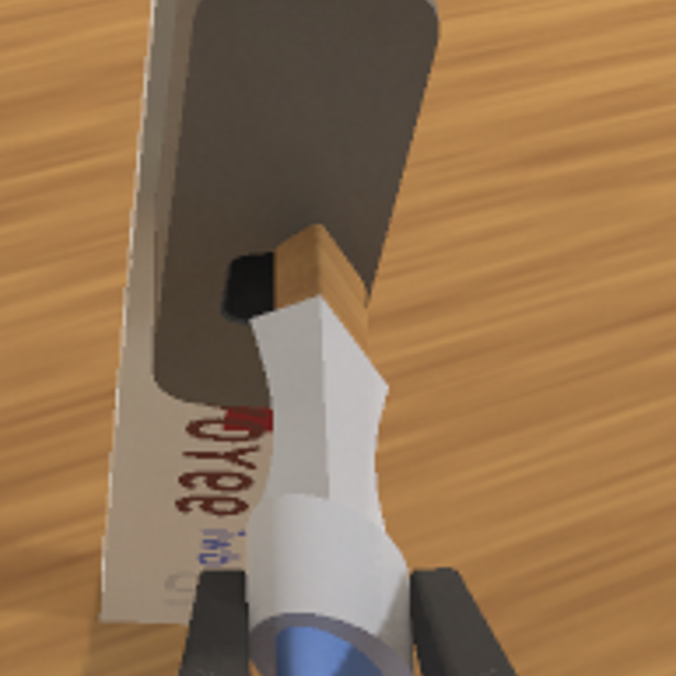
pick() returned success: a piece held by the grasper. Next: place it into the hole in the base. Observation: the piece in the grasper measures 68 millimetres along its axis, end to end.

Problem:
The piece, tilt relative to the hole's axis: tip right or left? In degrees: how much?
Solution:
1° right
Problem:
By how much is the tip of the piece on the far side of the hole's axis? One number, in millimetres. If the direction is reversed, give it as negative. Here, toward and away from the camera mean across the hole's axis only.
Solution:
-5.7
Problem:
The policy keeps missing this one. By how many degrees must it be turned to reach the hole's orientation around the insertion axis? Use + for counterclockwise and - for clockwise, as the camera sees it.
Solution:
-34°
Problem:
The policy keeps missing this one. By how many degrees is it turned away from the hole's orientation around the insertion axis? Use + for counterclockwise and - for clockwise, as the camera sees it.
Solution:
34°
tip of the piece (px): (317, 262)
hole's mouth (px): (263, 291)
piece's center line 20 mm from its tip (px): (323, 410)
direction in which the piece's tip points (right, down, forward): [0.00, -0.82, 0.57]
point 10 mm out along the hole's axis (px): (265, 361)
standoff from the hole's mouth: 1.1 mm
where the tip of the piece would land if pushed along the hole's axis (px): (316, 254)
